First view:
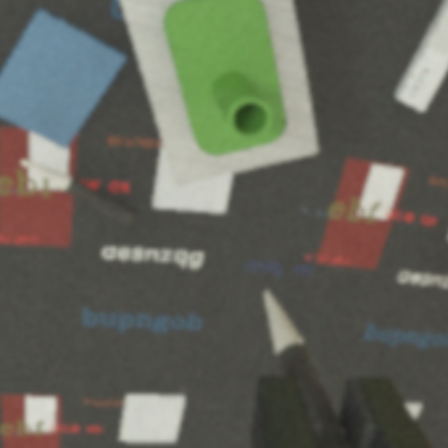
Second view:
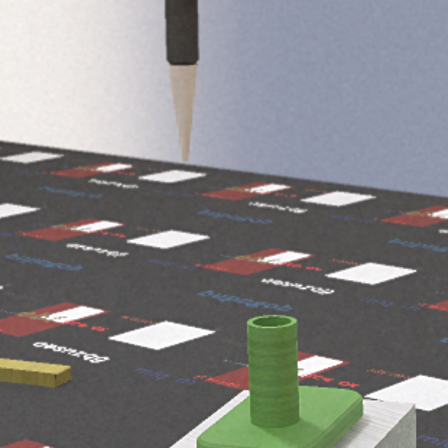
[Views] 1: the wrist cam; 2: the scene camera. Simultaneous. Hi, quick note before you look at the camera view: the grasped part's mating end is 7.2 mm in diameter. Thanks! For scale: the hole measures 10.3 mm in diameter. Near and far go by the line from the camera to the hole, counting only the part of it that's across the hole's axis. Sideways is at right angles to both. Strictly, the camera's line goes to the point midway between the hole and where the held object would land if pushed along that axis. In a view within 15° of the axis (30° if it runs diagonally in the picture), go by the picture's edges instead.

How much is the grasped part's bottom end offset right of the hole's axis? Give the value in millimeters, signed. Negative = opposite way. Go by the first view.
-16.6

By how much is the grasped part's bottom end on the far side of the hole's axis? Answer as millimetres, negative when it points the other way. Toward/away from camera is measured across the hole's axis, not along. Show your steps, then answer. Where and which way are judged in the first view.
The first view: tip at (266, 293), hole at (250, 119)
The second view: tip at (185, 161), hole at (271, 321)
Let g be the gap along the axis, d the offset away from the first view's camera, and s the offset to the right in the first view
s ≈ -16.6 mm
In the first view it looks 39.6 mm out along the axis: 0.41 g + 0.91 d + 0.09 s = 39.6
In the second view it looks 39.5 mm out along the axis: 0.97 g - 0.25 d - 0.04 s = 39.5
Solving: g = 46.3 mm, d = 24.3 mm
So: +24.3

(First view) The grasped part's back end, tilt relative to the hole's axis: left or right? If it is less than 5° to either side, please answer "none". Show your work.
Tip at (266, 293)
50 mm back along its center line: (325, 438)
If it were straight, that would be at (320, 439)
The difference has a component of 4.7 px right
At about 4.94 px/mm, that's 4.7 / 4.94 = 1.0 mm
Its back end leans asin(1.0 / 50) = 1° that way, so its tip points left
So: none
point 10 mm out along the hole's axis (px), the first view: (258, 131)
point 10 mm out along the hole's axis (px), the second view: (270, 284)
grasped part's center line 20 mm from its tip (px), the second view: (183, 79)
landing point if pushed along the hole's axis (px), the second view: (192, 346)
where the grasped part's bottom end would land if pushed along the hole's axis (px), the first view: (232, 206)
